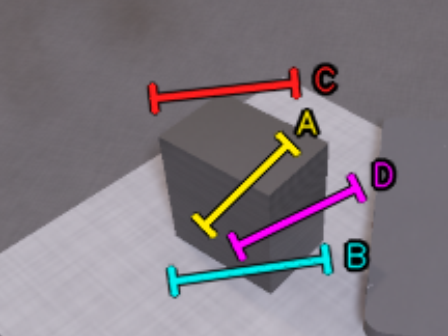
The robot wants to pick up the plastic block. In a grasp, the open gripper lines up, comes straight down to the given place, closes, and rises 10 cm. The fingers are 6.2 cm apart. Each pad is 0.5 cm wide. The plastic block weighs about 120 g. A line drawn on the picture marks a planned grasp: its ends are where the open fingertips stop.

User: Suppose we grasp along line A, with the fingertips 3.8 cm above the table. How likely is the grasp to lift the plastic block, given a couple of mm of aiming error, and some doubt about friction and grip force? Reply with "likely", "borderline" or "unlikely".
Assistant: likely
